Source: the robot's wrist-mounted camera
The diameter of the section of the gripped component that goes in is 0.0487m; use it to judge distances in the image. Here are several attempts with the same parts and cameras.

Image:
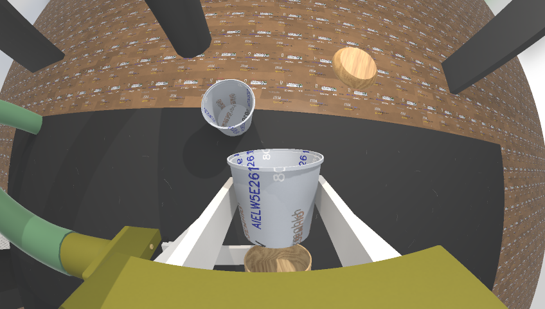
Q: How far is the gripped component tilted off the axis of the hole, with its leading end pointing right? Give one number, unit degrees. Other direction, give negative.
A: 0
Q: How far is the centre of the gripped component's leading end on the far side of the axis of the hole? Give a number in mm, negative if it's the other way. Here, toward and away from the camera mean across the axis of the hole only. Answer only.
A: 0.1
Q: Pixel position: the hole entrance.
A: (277, 258)
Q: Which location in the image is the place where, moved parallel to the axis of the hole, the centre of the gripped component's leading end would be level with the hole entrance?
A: (277, 258)
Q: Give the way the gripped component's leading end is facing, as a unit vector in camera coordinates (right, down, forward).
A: [0.02, 0.98, 0.18]
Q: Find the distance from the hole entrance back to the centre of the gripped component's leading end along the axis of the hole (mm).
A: 28.5

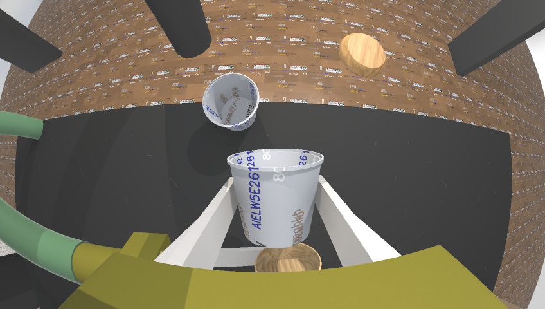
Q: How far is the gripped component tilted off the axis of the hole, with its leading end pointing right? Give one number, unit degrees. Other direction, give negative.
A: -2
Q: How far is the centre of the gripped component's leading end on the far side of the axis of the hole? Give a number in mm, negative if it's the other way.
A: 4.1
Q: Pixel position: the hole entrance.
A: (287, 262)
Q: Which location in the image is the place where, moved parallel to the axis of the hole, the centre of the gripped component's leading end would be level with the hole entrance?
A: (279, 259)
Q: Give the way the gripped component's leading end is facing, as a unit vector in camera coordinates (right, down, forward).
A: [0.02, 0.98, 0.18]
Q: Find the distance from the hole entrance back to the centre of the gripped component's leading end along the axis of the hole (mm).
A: 32.1
